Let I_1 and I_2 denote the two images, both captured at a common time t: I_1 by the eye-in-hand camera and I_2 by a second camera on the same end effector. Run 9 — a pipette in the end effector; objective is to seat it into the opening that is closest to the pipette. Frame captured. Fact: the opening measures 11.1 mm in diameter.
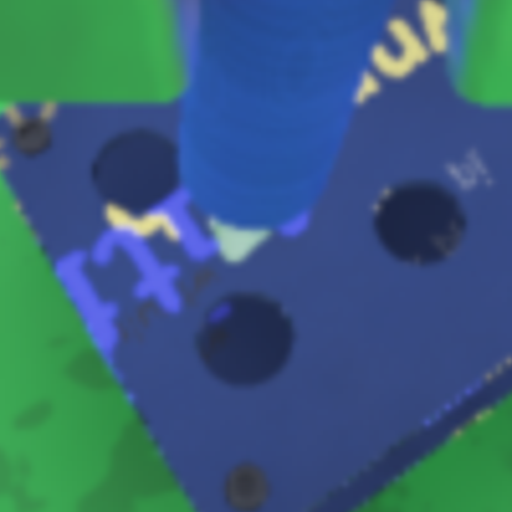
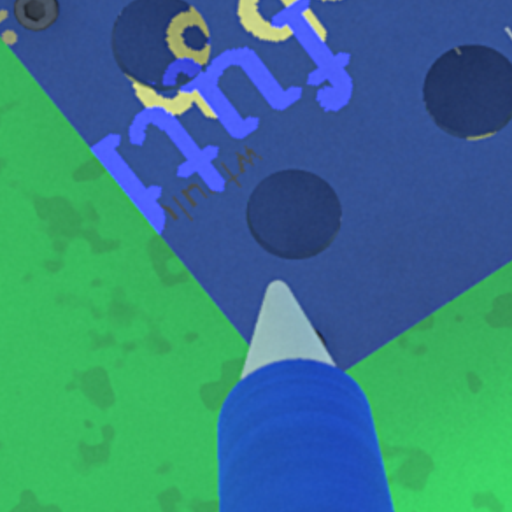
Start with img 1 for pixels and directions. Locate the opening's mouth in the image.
[245, 337]
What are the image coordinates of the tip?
[233, 251]
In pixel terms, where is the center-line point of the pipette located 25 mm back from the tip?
[252, 164]
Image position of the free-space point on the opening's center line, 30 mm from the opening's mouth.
[231, 251]
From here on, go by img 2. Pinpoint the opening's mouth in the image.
[294, 215]
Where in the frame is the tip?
[277, 290]
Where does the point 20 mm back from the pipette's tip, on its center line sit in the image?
[290, 388]
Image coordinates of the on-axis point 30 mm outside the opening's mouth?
[275, 317]
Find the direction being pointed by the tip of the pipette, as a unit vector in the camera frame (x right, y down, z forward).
[-0.12, -0.30, 0.95]
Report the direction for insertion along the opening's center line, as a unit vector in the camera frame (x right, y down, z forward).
[0.00, -0.26, 0.97]
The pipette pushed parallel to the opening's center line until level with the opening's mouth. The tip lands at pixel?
[293, 204]
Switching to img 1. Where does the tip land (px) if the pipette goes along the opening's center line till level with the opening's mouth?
[245, 327]
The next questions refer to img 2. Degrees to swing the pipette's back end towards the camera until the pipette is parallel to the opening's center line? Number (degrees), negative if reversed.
1.0
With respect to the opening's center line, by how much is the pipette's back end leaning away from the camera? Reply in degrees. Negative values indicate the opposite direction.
1.0
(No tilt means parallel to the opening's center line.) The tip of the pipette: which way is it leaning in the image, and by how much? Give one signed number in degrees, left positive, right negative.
7.3°
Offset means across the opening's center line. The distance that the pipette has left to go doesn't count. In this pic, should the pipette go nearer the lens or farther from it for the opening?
Farther
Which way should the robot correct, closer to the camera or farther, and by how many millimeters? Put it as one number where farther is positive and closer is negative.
+1.2 mm
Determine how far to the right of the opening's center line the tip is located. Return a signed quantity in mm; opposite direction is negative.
-0.3
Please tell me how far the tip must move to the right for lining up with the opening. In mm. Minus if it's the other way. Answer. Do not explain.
0.3
